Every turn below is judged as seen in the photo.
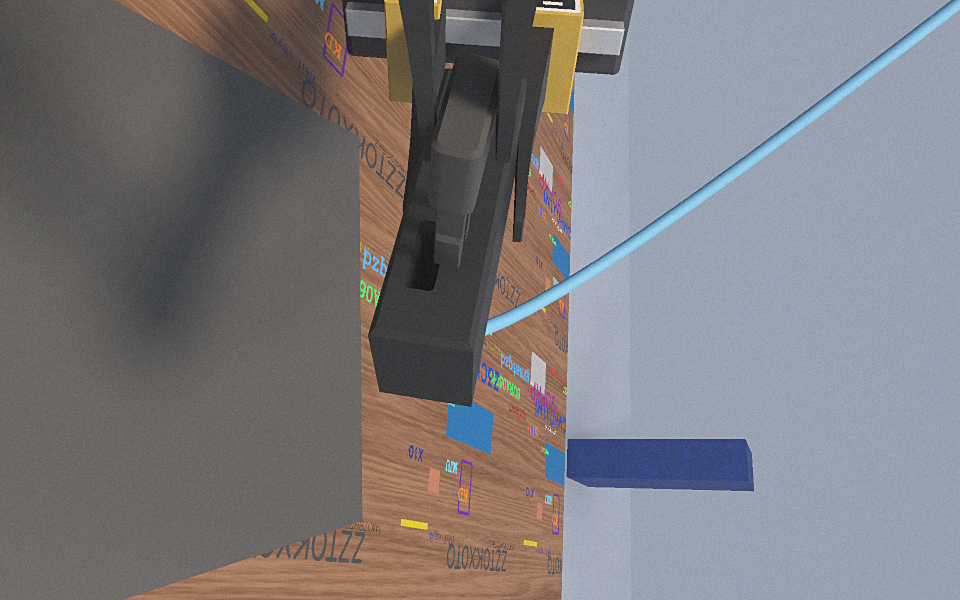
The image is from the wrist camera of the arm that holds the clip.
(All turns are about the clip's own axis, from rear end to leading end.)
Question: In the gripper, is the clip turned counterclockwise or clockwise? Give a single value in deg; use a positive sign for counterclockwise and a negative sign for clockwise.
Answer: -12
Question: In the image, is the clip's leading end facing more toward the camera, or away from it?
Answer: away
